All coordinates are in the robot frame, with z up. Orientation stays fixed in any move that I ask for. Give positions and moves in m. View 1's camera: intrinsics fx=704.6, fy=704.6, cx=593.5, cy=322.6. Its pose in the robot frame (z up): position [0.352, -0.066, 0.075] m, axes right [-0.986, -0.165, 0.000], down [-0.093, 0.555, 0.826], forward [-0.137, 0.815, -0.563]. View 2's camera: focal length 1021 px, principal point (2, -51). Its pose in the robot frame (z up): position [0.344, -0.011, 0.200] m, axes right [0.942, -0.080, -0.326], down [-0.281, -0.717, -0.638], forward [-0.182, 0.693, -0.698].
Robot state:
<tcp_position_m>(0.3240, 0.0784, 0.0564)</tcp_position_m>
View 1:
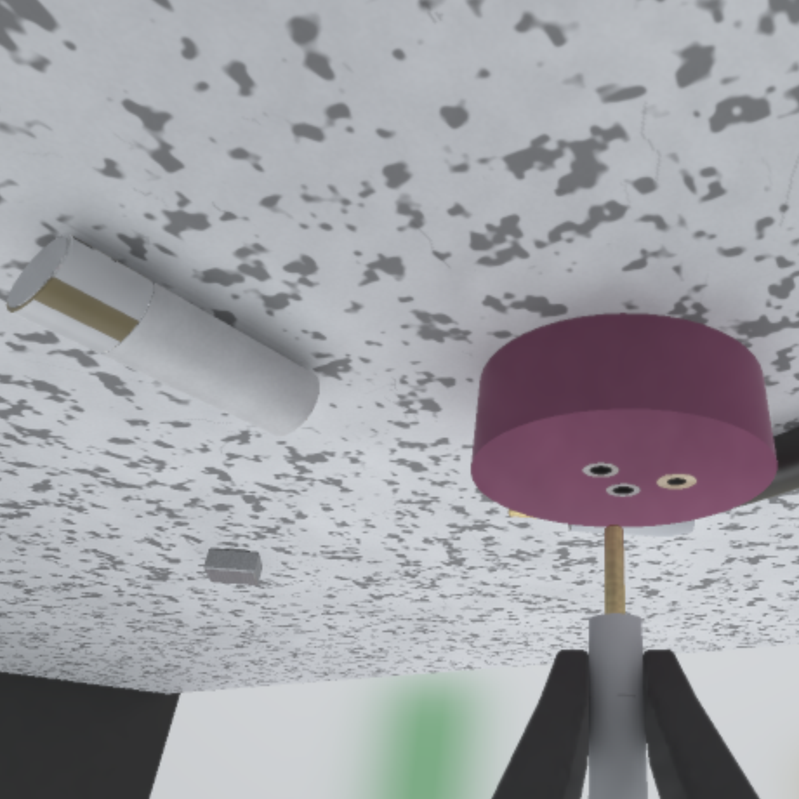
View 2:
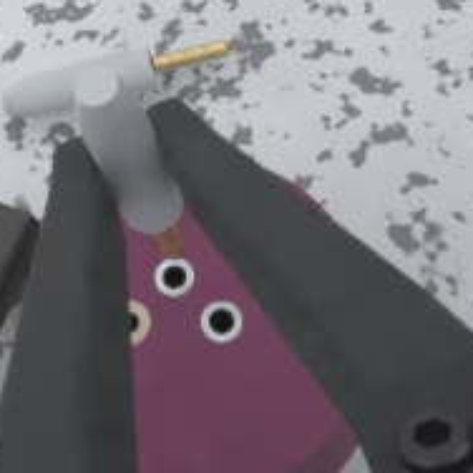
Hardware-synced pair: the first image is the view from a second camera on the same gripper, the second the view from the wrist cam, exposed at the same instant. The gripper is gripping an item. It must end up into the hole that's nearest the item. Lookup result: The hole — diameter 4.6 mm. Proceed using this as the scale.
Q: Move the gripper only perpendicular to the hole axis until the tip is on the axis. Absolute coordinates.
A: (0.3220, 0.0774, 0.0564)
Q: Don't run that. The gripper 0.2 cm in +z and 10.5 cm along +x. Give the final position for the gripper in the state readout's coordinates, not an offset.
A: (0.4290, 0.0784, 0.0584)
